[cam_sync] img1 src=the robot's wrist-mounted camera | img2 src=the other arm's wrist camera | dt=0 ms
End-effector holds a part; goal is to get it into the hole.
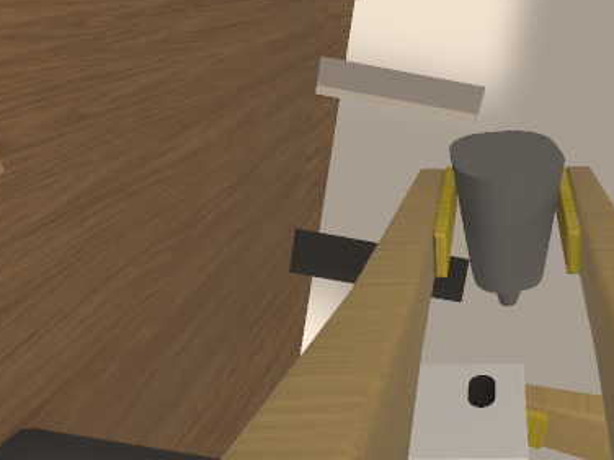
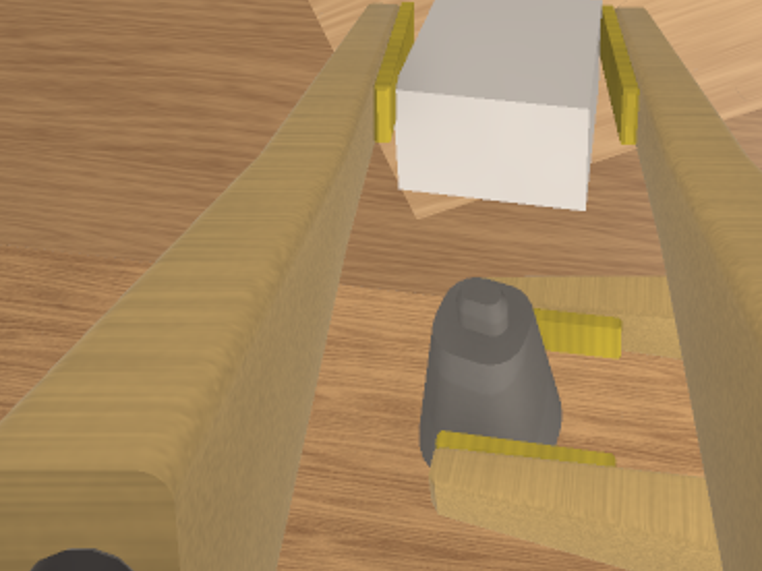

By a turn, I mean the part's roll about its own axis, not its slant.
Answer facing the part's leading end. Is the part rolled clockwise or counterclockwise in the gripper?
Clockwise
